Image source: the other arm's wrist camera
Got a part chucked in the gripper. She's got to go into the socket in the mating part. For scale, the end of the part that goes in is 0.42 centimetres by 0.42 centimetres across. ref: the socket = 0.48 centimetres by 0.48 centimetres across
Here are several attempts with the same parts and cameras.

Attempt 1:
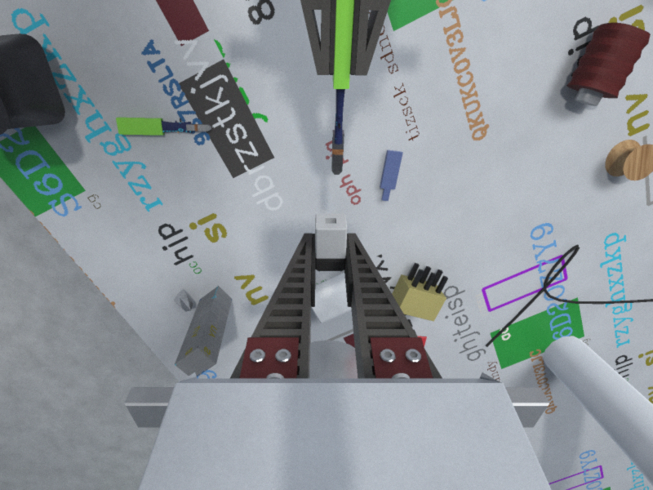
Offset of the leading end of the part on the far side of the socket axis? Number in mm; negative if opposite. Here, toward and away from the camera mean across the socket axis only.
0.2
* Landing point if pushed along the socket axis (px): [335, 220]

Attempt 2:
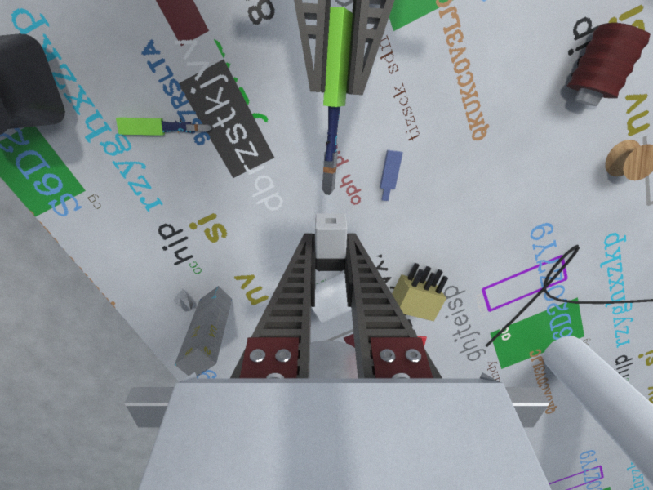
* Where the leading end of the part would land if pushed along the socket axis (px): [327, 220]

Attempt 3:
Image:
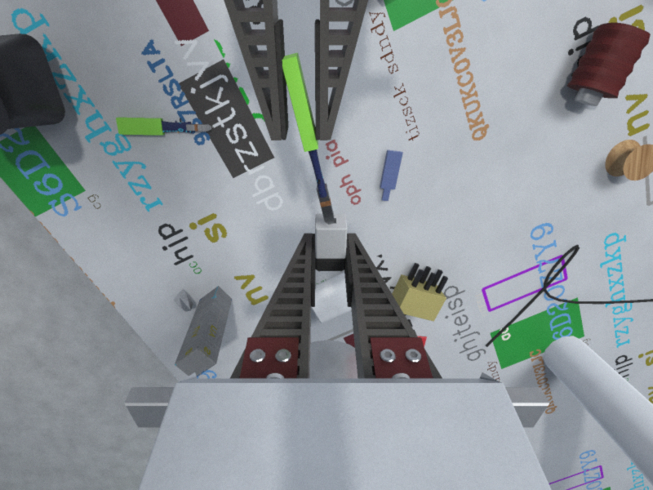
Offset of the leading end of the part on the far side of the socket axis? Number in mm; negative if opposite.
-3.4
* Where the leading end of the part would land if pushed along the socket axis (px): [330, 224]

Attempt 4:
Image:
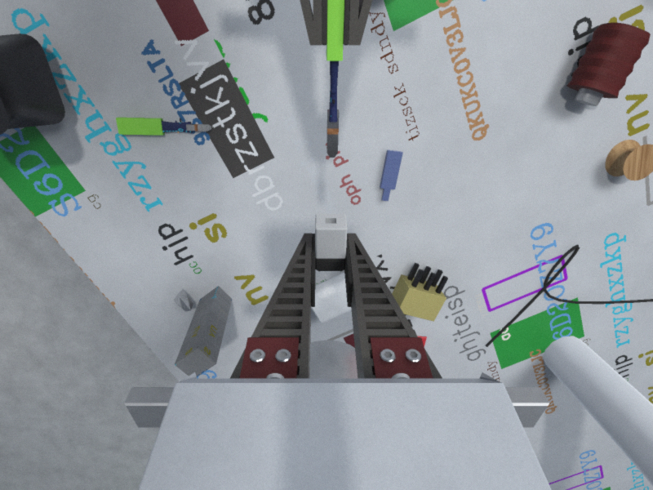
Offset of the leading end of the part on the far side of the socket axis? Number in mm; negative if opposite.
0.0
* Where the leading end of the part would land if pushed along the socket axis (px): [330, 220]

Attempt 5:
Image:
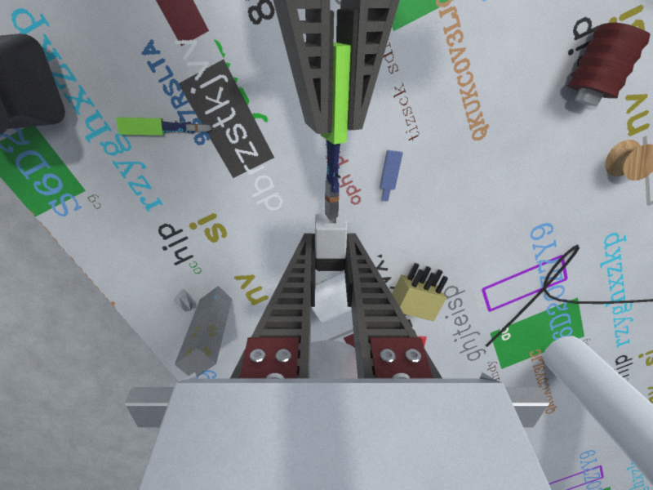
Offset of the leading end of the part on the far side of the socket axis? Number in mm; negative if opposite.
-4.1
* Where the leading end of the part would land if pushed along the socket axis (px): [331, 225]

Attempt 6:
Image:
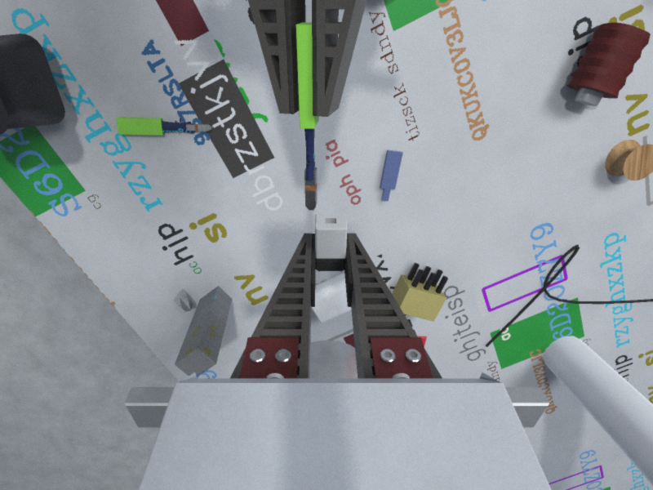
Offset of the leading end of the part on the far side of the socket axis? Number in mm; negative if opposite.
-5.3
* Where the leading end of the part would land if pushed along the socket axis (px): [311, 226]

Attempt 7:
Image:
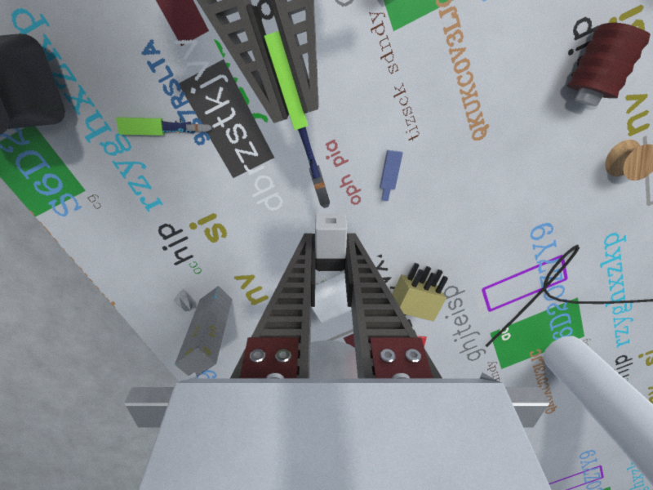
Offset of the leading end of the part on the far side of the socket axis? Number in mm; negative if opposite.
-2.5
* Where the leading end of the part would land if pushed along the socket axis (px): [326, 223]
